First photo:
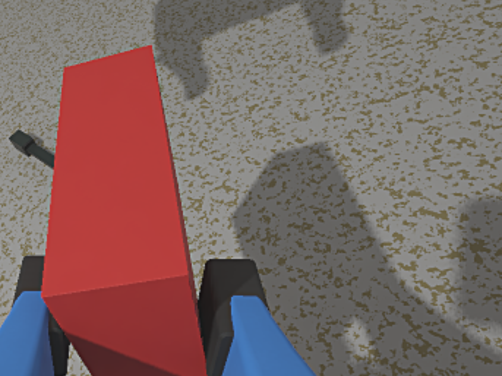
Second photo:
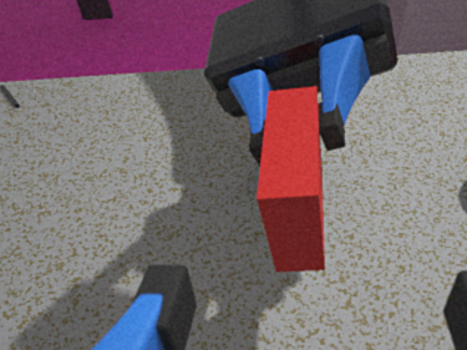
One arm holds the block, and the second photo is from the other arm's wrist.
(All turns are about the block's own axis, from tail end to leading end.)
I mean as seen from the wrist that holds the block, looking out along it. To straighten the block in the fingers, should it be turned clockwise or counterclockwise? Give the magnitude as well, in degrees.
clockwise, 14 degrees
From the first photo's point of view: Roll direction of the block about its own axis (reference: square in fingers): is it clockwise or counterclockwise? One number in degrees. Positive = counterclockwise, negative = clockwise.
14
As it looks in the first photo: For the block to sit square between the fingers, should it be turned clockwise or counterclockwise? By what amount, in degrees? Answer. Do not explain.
clockwise, 14 degrees
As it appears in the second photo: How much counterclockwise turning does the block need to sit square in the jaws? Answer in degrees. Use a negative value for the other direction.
14
